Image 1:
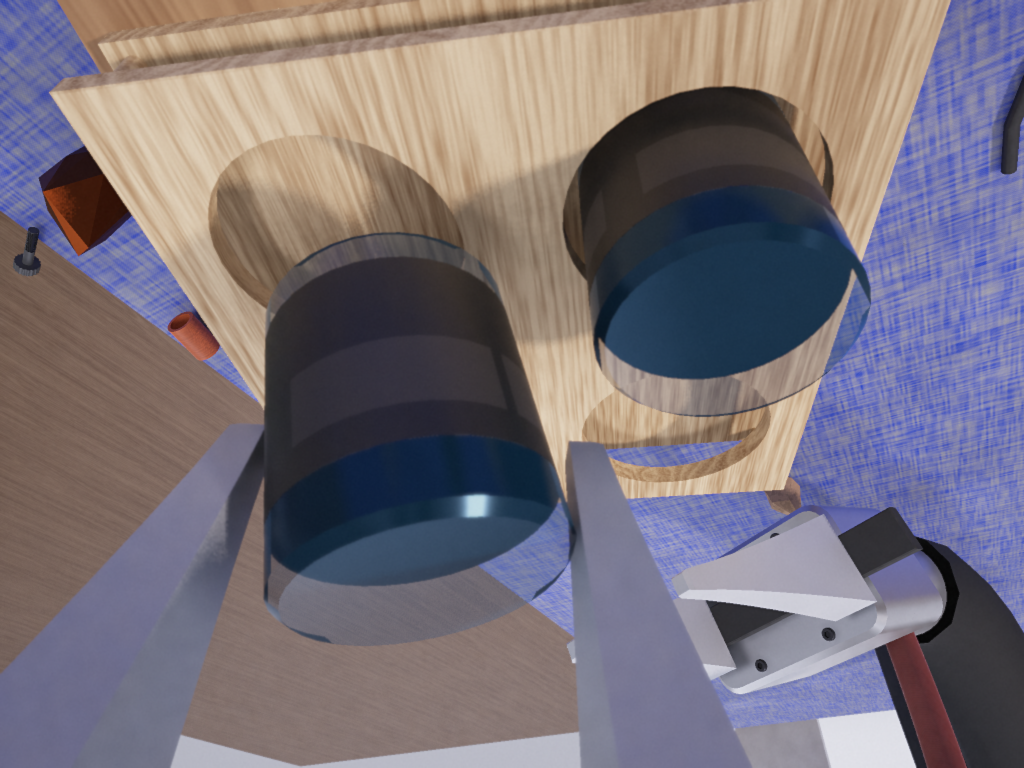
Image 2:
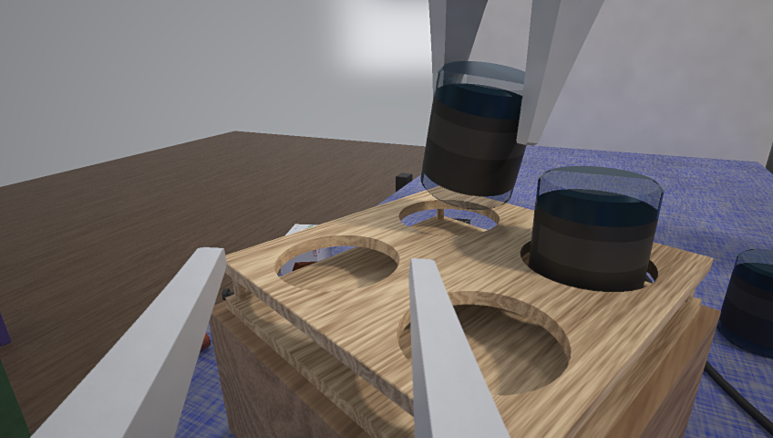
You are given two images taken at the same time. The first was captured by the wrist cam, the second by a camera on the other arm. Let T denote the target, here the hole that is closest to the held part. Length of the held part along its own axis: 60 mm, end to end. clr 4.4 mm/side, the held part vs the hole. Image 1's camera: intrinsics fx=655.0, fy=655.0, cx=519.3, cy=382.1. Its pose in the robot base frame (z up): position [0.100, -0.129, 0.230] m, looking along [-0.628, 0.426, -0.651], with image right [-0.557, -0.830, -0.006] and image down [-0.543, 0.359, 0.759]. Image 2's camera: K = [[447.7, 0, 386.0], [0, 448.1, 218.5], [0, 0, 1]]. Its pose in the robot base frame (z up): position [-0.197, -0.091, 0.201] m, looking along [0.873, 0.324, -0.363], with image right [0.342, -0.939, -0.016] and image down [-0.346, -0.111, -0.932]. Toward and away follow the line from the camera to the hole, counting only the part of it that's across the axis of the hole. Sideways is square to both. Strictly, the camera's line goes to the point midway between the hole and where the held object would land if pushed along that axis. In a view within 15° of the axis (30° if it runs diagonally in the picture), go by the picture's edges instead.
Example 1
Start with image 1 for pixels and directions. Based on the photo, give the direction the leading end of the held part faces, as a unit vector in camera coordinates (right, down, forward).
[-0.23, -0.76, 0.61]
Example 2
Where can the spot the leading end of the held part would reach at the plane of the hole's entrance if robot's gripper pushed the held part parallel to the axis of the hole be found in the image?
(400, 258)
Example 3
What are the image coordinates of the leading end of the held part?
(388, 320)
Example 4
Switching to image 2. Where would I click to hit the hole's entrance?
(448, 215)
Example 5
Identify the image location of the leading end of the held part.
(465, 187)
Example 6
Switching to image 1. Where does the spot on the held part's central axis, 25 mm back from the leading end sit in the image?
(402, 412)
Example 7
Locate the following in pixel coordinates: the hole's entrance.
(340, 251)
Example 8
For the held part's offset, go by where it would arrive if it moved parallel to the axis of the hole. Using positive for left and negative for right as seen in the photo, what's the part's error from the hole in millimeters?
-14 mm
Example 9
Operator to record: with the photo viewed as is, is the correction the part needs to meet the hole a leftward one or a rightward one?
Leftward
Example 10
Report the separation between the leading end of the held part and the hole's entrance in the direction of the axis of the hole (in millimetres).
21 mm
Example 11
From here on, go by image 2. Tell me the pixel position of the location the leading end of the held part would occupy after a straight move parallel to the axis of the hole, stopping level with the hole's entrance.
(463, 223)
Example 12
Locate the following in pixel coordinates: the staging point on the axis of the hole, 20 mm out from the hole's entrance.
(449, 182)
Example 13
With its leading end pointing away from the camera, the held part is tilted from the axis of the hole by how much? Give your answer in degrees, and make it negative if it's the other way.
11
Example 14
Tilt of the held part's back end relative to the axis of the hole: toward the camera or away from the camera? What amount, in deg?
toward, 11°
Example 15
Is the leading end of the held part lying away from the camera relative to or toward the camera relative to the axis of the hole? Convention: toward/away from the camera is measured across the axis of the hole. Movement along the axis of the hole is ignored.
toward
